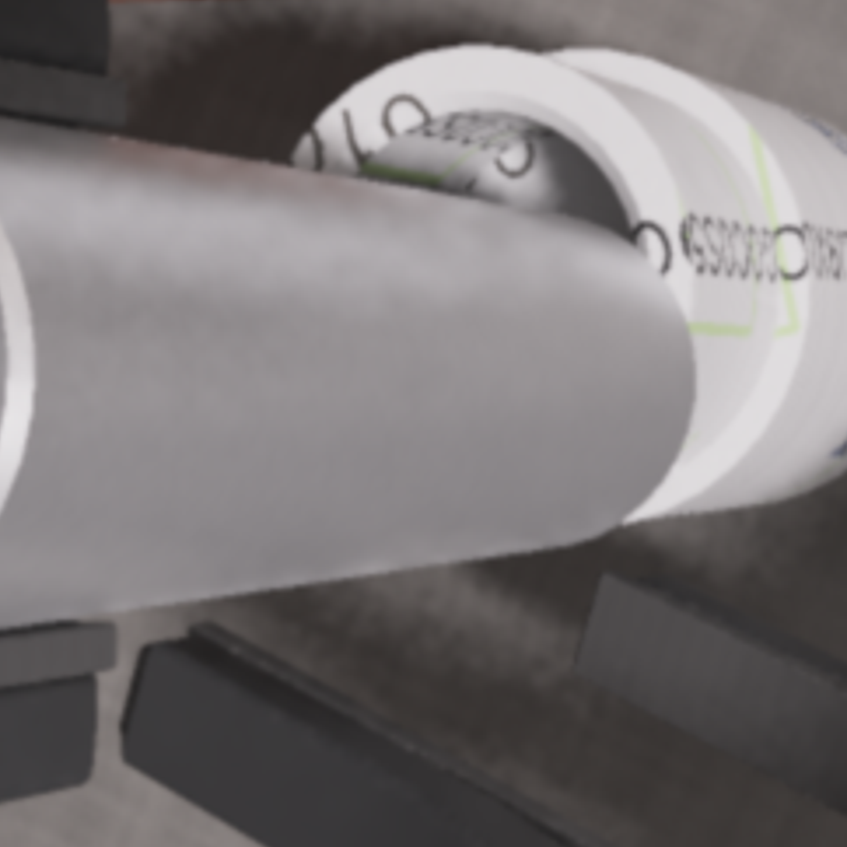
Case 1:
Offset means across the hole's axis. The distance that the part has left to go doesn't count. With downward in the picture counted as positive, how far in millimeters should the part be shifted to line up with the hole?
-6 mm
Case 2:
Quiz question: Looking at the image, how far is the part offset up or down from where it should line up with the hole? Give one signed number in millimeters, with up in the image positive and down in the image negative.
-6 mm
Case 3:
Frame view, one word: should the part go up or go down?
up
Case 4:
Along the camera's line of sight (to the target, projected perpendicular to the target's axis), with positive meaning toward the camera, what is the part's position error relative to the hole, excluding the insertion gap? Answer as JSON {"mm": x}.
{"mm": 5}
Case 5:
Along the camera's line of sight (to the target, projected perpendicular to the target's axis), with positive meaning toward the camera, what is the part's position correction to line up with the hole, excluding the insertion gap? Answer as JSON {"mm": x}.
{"mm": -5}
